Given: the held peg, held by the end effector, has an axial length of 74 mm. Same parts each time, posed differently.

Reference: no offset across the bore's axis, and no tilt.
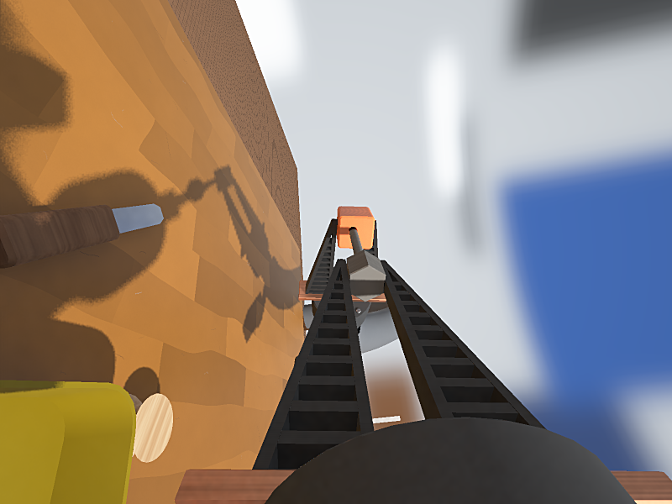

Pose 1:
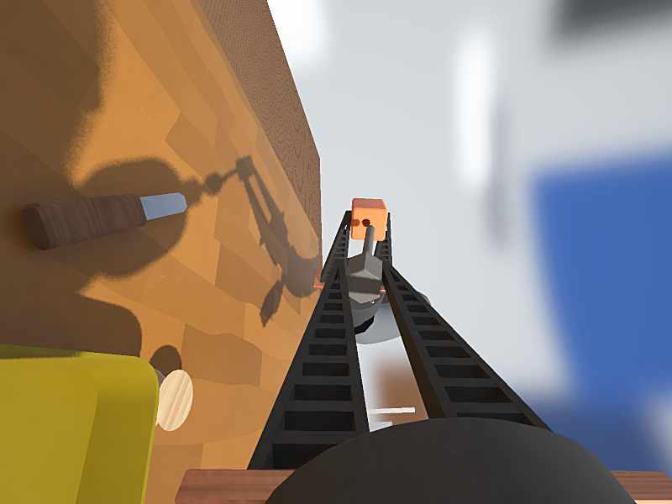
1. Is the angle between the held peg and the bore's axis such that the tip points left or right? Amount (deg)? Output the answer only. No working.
right, 7°

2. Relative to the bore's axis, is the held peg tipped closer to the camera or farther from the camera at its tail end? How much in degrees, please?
farther, 1°
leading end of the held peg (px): (370,229)
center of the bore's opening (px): (365,222)
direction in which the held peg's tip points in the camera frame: [0.17, -0.45, 0.87]
